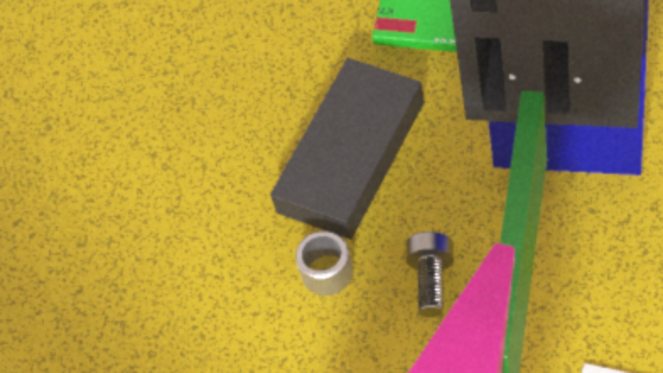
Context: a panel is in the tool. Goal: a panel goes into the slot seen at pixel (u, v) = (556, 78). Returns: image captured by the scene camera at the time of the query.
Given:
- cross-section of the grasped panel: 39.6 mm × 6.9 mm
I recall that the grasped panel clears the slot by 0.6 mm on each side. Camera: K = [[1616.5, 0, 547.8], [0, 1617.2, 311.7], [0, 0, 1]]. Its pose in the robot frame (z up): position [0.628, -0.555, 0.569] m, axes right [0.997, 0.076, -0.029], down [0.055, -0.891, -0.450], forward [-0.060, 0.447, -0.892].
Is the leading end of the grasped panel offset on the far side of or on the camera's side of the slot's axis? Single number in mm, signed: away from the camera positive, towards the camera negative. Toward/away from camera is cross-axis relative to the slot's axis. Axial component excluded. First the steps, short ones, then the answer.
Leading end at [534, 126], slot at [556, 78]
Gap along the axis ≈ 15.0 mm
Pushed straight in, it lands at [538, 87]
Its miss has a component of 10.9 px away from the camera
Scale that way ≈ 1.75 px/mm
Offset = 10.9 / 1.75 = 6.2 mm
Answer: 6.2

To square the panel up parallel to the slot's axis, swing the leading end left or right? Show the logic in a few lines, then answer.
Leading end at [534, 126]
50 mm back along its center line: [516, 260]
If it were straight, that would be at [521, 261]
The difference has a component of 5.4 px left
At about 3.22 px/mm, that's 5.4 / 3.22 = 1.7 mm
Its rear end leans asin(1.7 / 50) = 2° that way, so its leading end points right
Answer: left

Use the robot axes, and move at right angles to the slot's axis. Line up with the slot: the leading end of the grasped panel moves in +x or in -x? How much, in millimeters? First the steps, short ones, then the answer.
Move right ≈ 5.7 mm, along [1.00, 0.00, -0.08]
Move away from the camera ≈ -6.2 mm, along [-0.08, 0.00, -1.00]
x: 5.7 × 1.0 + -6.2 × -0.08 = 6.2 mm
Answer: +x, 6.2 mm

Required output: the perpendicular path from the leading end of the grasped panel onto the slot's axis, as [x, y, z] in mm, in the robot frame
[6.1, 0.0, 5.7]

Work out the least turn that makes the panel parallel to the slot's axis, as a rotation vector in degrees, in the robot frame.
[0, 0, 2]

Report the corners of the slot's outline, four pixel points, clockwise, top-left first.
[542, 40], [568, 41], [570, 114], [546, 113]

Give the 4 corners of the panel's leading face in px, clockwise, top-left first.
[521, 90], [543, 91], [547, 159], [526, 158]

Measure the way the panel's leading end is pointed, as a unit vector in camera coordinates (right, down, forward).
[0.11, -0.89, 0.45]
